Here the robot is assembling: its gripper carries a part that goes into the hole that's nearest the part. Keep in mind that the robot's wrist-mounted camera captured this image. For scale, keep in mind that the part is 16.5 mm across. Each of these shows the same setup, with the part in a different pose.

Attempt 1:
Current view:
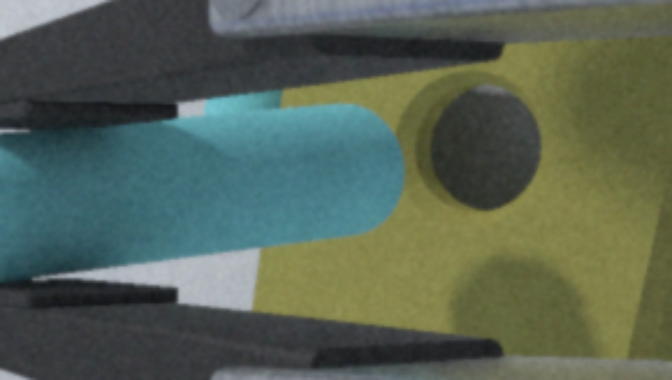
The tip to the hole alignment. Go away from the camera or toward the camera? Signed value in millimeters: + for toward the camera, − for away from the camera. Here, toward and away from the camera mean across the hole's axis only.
0.1
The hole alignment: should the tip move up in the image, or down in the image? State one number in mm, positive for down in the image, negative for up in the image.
-1.8
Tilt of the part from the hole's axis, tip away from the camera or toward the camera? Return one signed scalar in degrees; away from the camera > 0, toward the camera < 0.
1
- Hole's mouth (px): [464, 149]

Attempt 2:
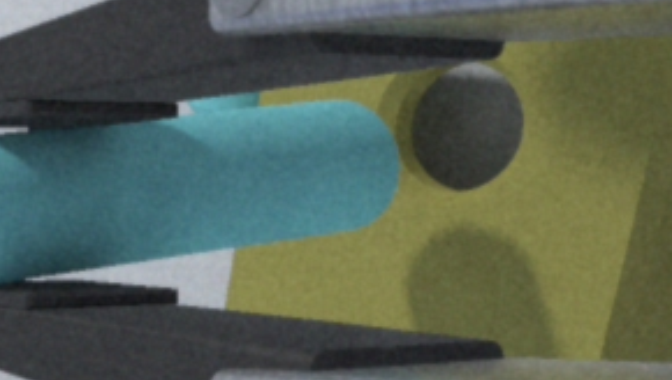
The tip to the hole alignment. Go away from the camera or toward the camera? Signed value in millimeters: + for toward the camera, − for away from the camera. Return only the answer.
1.6
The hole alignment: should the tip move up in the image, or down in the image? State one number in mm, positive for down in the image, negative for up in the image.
-4.8
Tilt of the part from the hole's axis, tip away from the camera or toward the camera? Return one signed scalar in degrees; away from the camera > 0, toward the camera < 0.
1
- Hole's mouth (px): [445, 127]

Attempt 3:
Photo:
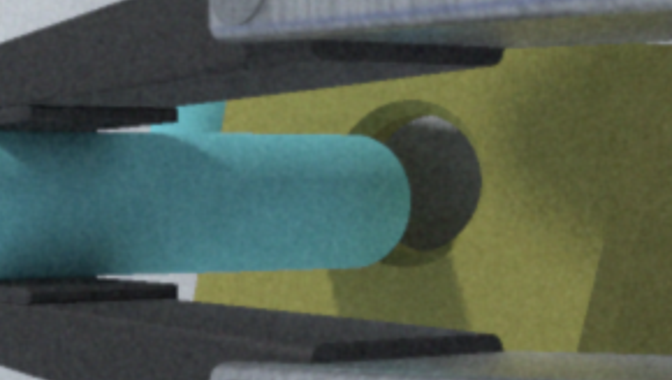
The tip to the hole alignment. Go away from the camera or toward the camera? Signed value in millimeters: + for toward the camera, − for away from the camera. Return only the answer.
4.4
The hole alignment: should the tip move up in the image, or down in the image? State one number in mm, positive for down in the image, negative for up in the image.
-2.3
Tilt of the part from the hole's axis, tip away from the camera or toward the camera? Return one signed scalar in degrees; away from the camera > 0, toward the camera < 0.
0
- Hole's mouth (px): [402, 183]
